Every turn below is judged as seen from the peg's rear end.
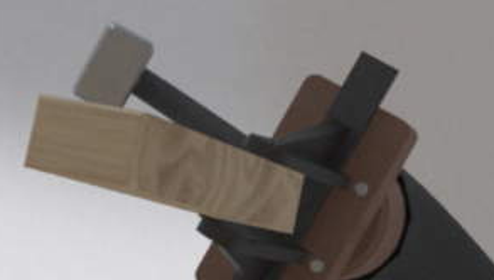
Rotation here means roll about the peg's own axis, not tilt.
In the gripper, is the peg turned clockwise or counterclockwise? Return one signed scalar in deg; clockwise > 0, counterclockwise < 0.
19.1
